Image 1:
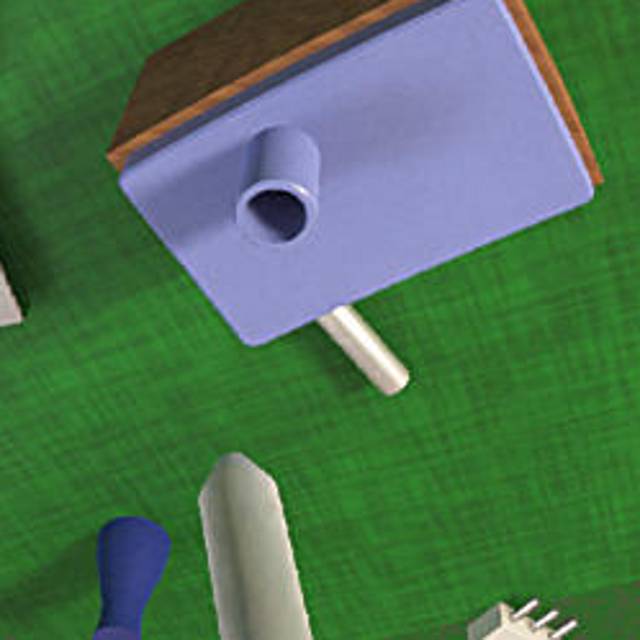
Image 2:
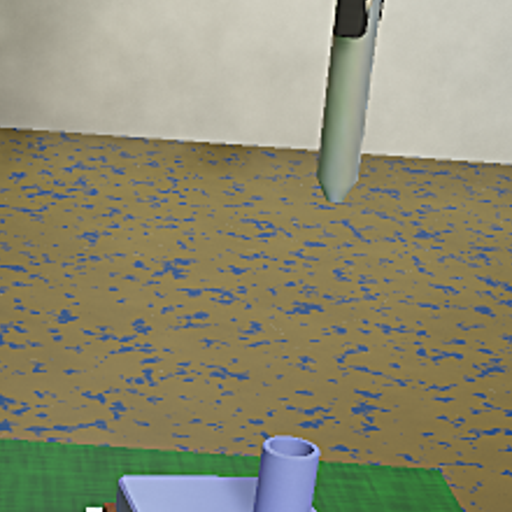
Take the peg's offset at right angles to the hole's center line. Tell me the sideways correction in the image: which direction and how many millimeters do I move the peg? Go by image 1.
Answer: Right, 2.6 mm

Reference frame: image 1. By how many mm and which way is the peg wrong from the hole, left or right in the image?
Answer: 2.6 mm left

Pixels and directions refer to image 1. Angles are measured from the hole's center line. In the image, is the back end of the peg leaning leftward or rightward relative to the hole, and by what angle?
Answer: Rightward, 12°

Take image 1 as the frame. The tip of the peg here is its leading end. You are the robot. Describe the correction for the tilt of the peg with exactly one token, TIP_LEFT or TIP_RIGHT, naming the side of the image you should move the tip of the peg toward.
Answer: TIP_RIGHT

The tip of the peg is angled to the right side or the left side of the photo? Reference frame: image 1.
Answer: It is angled to the left side.

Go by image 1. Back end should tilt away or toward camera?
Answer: away

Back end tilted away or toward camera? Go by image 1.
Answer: toward
